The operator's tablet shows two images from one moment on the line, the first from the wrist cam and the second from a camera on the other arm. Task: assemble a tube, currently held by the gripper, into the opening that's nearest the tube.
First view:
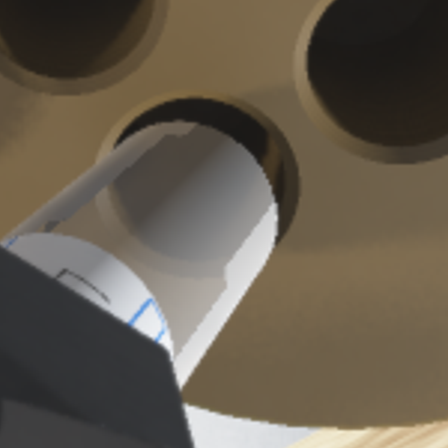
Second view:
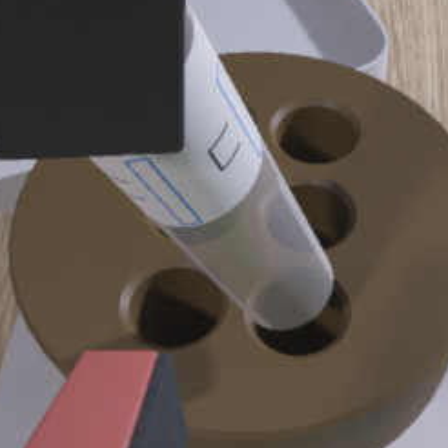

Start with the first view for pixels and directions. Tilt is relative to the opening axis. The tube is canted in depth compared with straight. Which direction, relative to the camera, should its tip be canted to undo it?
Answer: Toward the camera
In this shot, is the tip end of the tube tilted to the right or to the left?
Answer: It's tilted to the right.
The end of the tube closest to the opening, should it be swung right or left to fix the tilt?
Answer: It should be swung left.
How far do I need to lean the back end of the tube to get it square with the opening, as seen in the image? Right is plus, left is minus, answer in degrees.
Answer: 15°
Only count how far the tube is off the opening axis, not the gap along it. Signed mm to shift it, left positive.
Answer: -1 mm
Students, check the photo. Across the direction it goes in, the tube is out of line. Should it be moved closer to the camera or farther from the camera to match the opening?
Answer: Farther
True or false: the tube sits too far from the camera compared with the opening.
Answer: False
